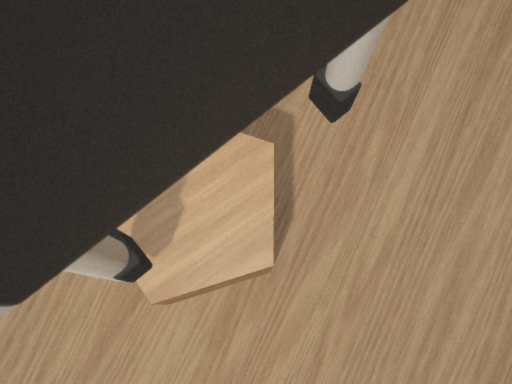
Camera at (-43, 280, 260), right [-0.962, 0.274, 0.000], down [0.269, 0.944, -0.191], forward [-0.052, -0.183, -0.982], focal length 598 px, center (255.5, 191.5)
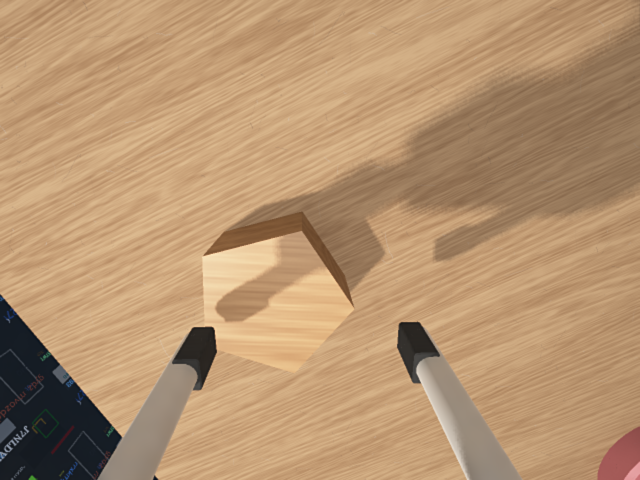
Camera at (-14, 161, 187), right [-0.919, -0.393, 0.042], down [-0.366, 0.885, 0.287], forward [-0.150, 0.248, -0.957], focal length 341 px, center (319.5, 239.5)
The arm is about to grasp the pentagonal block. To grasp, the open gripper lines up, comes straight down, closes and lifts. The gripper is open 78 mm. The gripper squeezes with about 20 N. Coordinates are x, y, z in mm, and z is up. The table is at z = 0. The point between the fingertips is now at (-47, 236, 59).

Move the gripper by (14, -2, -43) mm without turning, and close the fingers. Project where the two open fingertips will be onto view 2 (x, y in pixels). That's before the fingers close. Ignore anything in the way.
(212, 283) and (357, 280)

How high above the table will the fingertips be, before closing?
16 mm

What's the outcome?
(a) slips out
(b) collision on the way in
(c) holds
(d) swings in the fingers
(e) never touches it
c

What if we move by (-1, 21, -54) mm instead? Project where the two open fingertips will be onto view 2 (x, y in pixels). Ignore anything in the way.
(229, 317) and (360, 314)
